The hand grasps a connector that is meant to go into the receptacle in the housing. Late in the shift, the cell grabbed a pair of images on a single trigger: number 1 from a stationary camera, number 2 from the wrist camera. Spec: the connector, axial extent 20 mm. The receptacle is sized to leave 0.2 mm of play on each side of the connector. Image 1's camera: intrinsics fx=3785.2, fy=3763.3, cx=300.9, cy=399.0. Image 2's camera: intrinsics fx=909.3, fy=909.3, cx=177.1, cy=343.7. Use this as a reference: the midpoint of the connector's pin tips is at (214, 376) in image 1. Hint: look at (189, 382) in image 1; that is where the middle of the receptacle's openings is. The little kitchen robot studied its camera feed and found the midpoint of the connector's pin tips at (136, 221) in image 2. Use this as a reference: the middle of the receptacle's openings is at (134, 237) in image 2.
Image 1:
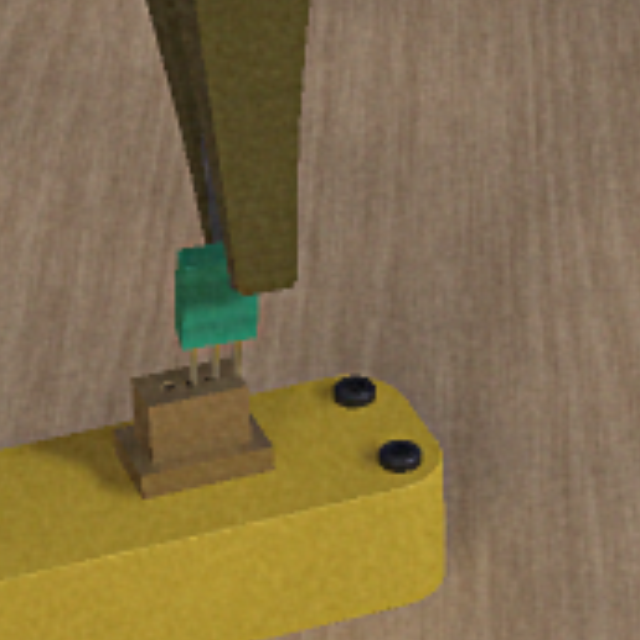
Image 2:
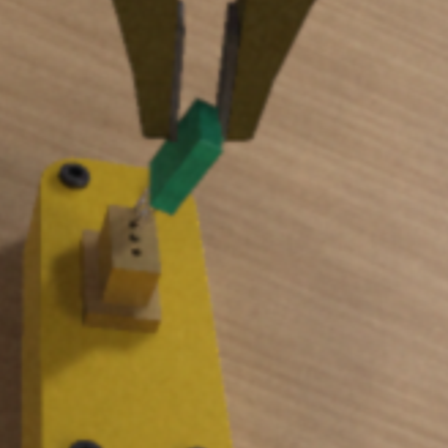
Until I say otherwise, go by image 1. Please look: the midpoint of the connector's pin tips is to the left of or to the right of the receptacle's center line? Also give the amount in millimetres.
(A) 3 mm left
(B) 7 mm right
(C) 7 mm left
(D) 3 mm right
D
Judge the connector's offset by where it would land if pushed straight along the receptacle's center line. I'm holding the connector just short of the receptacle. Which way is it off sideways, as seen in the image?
Right.
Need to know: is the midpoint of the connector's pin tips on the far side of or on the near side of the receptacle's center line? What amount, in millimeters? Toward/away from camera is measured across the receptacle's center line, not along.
far side, 1 mm
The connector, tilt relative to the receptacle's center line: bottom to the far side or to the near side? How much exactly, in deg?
far side, 14°
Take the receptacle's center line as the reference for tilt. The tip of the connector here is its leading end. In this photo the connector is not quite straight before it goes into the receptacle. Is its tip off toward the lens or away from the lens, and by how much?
Away from the lens, 14°
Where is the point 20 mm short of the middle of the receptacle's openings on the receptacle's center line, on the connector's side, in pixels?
(179, 230)
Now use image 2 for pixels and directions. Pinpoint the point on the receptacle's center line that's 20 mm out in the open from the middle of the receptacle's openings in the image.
(175, 125)
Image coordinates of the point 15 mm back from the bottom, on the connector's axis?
(191, 147)
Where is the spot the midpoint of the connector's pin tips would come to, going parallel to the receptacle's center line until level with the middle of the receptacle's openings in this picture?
(135, 222)
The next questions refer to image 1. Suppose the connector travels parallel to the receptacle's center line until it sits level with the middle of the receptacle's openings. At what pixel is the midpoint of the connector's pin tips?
(214, 378)
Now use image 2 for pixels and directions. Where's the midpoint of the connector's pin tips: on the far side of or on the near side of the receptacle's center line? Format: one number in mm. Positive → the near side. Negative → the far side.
-3
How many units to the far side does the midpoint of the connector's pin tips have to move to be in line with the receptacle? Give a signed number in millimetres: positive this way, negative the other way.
-3
